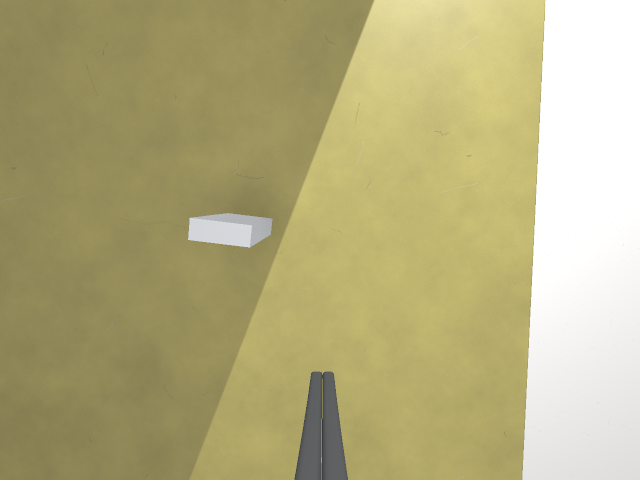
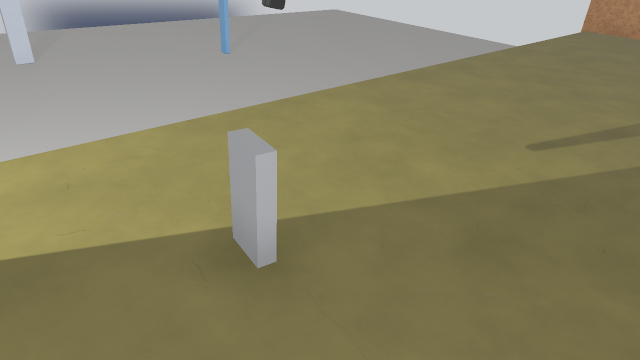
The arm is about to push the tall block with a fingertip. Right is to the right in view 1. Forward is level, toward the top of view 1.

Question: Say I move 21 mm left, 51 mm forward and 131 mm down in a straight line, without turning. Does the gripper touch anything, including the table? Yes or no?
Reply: No
